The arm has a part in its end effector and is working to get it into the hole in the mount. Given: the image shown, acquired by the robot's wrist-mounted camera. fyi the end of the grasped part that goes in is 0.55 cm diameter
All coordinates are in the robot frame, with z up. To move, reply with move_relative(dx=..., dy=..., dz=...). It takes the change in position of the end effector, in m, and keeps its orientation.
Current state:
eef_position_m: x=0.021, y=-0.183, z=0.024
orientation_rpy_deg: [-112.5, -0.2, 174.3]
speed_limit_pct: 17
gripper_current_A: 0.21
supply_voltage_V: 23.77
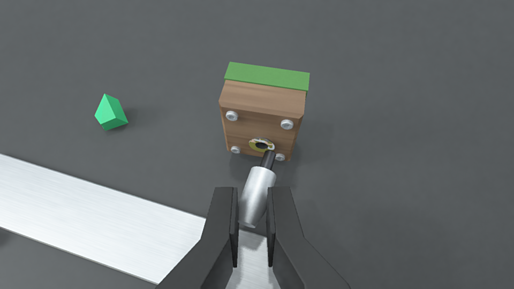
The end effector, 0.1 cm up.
move_relative(dx=0.000, dy=0.000, dz=0.001)
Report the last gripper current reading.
0.21 A
